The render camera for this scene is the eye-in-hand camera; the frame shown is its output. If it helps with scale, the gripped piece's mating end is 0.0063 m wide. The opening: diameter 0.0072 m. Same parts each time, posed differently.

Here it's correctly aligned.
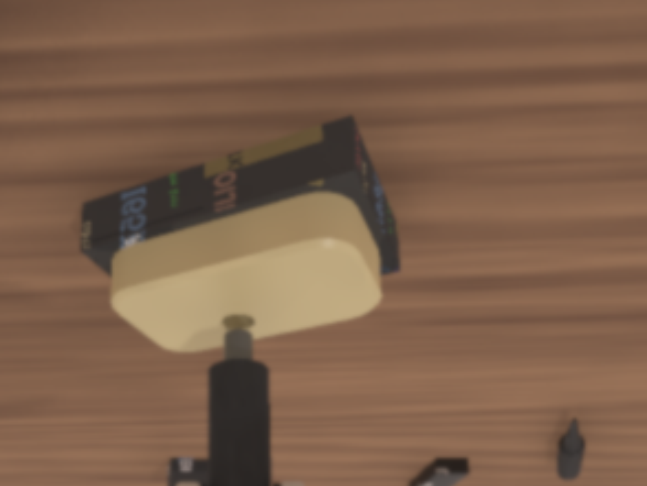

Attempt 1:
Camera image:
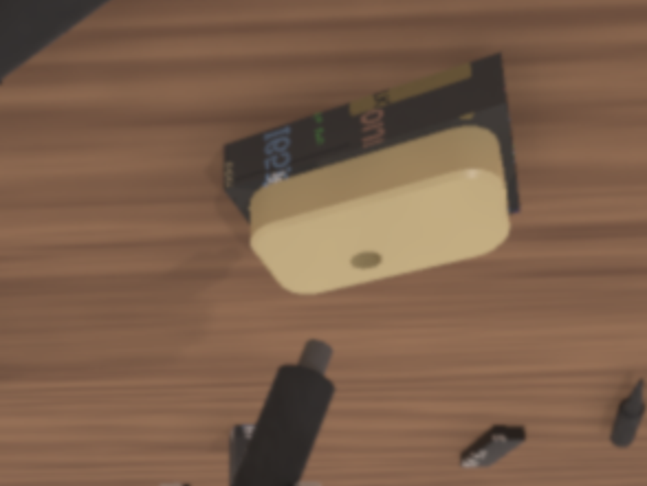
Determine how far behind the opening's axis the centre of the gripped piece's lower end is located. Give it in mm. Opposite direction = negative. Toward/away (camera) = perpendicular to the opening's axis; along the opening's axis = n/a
-5.8
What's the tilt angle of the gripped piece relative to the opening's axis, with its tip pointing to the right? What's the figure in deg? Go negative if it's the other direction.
22

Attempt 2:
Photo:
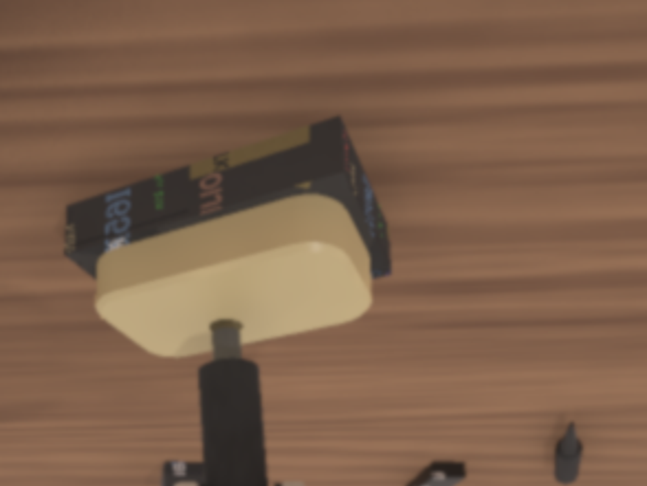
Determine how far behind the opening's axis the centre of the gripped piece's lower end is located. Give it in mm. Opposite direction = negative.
1.4
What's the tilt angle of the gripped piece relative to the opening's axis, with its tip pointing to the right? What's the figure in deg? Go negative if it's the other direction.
-3

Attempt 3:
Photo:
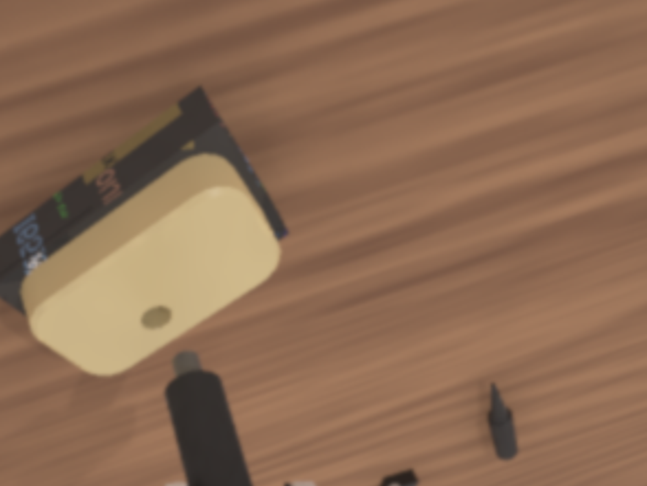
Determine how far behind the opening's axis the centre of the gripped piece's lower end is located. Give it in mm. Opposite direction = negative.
6.8
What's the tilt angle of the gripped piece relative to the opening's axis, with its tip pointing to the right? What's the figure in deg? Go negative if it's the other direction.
5

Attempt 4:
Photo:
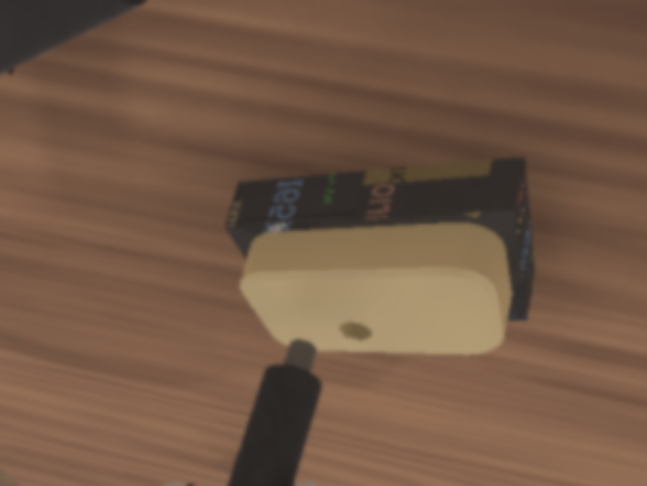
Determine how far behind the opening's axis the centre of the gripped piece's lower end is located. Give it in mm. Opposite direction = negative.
0.5
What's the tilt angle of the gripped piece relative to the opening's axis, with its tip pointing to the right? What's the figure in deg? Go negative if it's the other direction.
2

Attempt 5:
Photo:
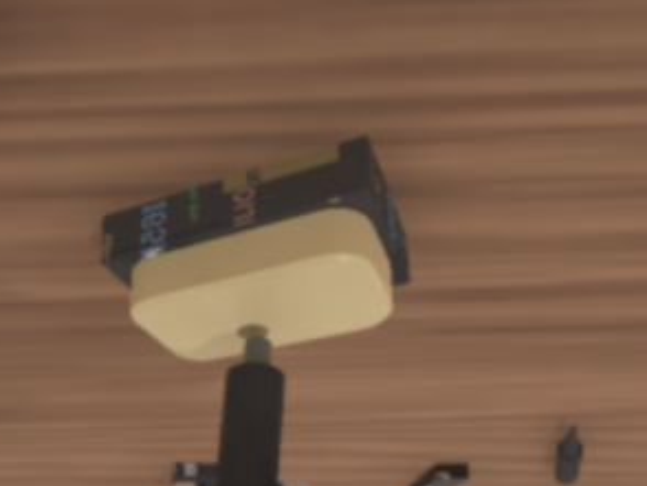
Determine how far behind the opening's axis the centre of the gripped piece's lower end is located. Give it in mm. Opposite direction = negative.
-1.1
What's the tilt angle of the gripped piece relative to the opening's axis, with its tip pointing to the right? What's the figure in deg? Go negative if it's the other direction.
5

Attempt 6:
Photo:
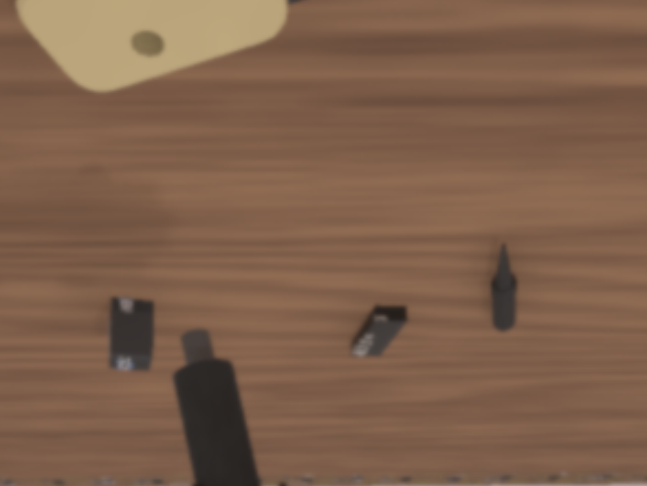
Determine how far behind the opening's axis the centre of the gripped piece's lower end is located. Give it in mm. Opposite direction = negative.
4.6
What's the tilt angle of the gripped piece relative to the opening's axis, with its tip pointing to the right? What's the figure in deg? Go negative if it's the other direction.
-12

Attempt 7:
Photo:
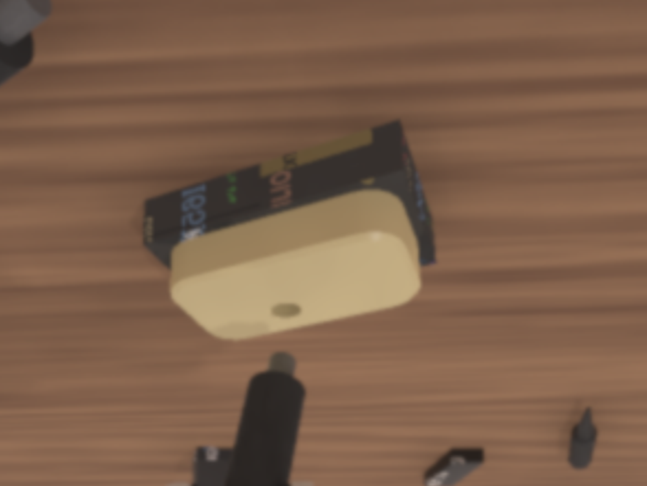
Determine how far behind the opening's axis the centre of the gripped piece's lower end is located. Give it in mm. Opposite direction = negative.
-1.3
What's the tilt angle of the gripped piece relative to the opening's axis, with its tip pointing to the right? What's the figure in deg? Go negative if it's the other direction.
11
